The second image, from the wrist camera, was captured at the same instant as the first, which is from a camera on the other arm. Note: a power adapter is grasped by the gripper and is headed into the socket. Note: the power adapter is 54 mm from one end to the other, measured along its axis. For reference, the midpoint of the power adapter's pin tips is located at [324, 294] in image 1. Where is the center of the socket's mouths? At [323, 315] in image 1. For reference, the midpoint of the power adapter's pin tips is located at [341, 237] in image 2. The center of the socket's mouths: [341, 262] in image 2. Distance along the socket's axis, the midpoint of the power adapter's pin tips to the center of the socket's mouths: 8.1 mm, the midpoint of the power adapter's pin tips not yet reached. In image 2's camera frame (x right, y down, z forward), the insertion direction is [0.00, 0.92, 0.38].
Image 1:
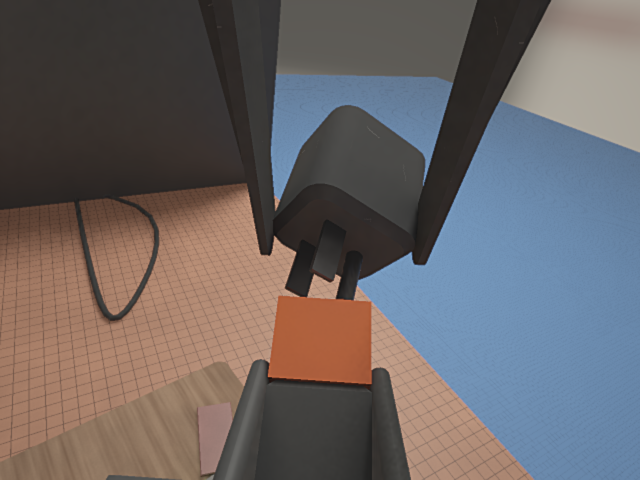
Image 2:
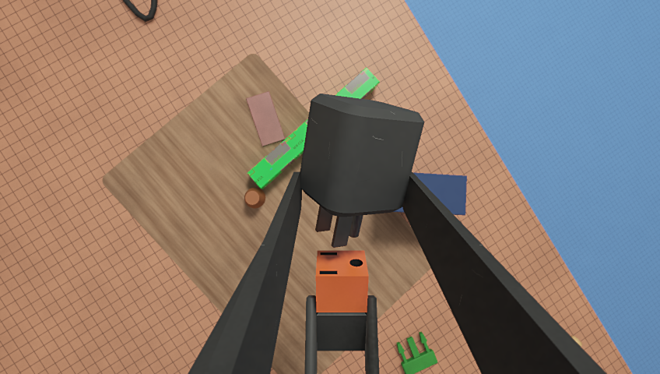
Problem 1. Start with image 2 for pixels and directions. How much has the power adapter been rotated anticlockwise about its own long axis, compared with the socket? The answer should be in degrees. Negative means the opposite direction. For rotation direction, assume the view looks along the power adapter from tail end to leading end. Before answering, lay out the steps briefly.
Across its leading end, its midline runs from [323, 239] to [357, 234]
Matched to the socket, that would run from [321, 233] to [360, 240]
So it's rolled about 31° anticlockwise
Answer: +31
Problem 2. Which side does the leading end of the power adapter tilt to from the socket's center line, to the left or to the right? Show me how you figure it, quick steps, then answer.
Leading end at [341, 237]
50 mm back along its center line: [366, 113]
If it were straight, that would be at [342, 112]
The difference has a component of 24.0 px to the right
At about 2.84 px/mm, that's 24.0 / 2.84 = 8.5 mm
Its tail end leans asin(8.5 / 50) = 10° that way, so its leading end points to the left
Answer: Left
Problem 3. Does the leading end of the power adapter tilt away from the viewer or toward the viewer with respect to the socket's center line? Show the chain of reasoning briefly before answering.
If it were straight, the power adapter would be seen about 59° from end-on
It's seen about 63° from end-on
Its tail end leans 63 - 59 = 4° away from the viewer, so its leading end points toward the viewer
Answer: Toward
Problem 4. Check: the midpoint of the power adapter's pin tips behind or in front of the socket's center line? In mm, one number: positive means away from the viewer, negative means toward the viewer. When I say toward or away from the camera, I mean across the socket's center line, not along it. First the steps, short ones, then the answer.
Image 2: leading end at [341, 237], socket at [341, 262]
Image 1: leading end at [324, 294], socket at [323, 315]
Let g be the gap along the axis, d the offset away from image 2's camera, and s the offset to the right in image 2
s ≈ -0.3 mm
In image 2 it looks 10.1 mm out along the axis: 0.82 g + 0.57 d = 10.1
In image 1 it looks 5.0 mm out along the axis: 0.92 g - 0.4 d + 0.02 s = 5.0
Solving: g = 8.1 mm, d = 6.1 mm
Answer: +6.1
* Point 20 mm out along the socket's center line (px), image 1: [328, 242]
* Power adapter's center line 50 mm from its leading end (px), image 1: [359, 161]
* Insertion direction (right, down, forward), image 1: [-0.06, 0.83, -0.55]
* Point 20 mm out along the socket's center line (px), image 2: [342, 217]
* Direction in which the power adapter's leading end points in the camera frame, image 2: [-0.17, 0.93, 0.32]
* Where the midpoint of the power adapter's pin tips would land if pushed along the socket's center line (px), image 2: [340, 254]
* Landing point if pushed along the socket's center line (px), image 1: [322, 325]
